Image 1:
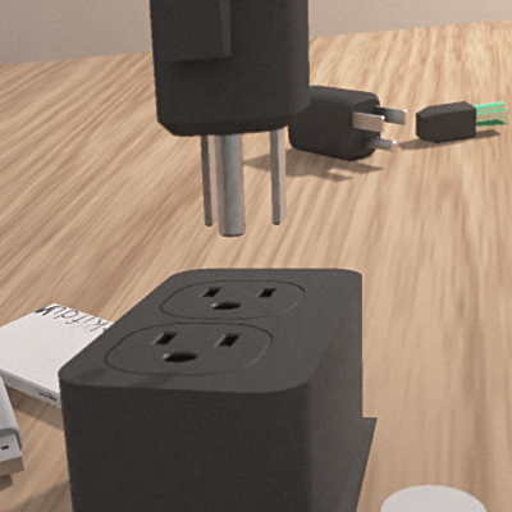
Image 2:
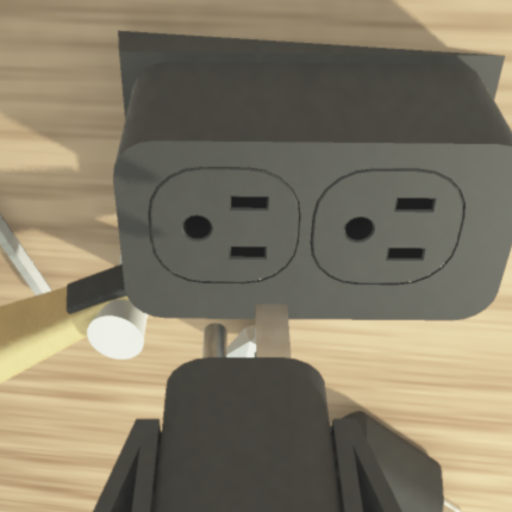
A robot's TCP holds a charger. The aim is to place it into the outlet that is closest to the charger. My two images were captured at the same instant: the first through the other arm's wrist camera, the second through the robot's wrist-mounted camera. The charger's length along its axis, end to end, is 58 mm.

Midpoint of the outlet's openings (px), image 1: (188,347)
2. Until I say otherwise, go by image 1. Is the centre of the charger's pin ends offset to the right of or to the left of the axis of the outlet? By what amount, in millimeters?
Right, 10.6 mm
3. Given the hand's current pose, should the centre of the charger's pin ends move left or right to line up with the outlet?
Left
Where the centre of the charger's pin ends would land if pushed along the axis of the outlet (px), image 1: (244,341)
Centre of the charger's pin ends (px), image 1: (239,228)
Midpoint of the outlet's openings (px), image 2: (224,228)
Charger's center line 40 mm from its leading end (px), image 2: (246,494)
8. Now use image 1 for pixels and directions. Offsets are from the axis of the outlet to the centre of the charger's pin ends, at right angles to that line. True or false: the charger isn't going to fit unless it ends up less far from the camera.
True
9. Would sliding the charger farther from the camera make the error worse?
Yes
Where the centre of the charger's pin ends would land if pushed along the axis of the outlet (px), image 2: (243,265)
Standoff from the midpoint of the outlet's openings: 21.7 mm
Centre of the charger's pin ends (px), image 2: (244,330)
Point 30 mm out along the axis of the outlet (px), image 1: (179,188)
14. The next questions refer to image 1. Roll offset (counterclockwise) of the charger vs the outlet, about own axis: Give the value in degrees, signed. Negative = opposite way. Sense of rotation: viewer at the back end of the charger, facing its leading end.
0.6
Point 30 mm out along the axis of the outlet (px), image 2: (222,320)
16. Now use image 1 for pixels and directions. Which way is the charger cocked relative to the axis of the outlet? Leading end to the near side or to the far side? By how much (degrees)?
0.0°
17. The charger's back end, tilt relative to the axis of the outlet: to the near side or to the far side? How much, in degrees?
0.0°
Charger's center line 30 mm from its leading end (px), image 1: (232,56)
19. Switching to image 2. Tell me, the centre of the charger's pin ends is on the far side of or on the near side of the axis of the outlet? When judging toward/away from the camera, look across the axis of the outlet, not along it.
Far side
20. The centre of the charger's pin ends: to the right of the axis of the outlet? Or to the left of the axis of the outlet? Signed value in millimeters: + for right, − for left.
4.3
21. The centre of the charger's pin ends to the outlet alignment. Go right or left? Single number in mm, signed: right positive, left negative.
-4.3
